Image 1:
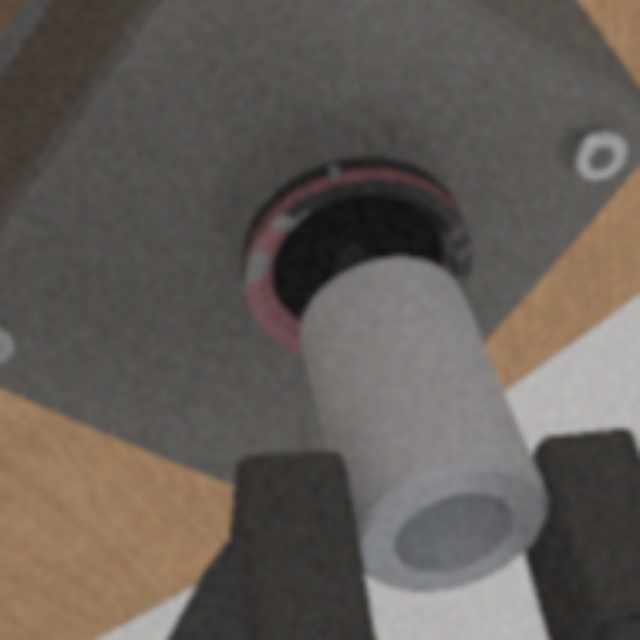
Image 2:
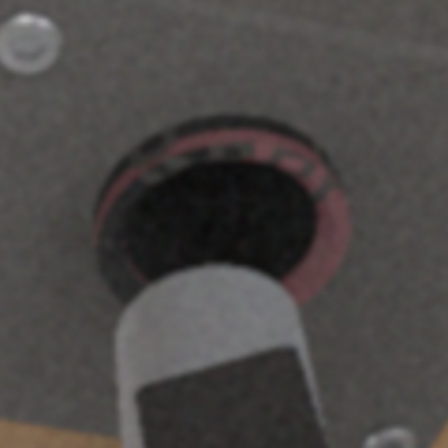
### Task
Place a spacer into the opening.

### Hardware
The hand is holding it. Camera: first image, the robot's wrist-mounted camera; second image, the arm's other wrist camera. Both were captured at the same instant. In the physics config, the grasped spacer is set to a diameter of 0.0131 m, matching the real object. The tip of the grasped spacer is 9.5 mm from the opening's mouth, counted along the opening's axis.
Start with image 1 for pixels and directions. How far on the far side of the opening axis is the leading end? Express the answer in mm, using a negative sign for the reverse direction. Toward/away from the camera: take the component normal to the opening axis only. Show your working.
Image 1: leading end at (383, 324), opening at (360, 274)
Image 2: leading end at (208, 337), opening at (223, 242)
Let g be the gap along the axis, d the offset away from image 1's camera, and s the offset to the right in image 1
s ≈ 0.7 mm
In image 1 it looks 4.3 mm out along the axis: 0.63 g + 0.78 d = 4.3
In image 2 it looks 6.5 mm out along the axis: 0.68 g - 0.28 d - 0.68 s = 6.5
Solving: g = 9.4 mm, d = -2.1 mm
Answer: -2.1
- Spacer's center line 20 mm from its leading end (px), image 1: (446, 511)
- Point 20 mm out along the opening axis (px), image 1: (403, 437)
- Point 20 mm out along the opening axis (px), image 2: (255, 442)
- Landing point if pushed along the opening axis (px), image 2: (195, 249)
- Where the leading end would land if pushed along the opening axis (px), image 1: (363, 253)
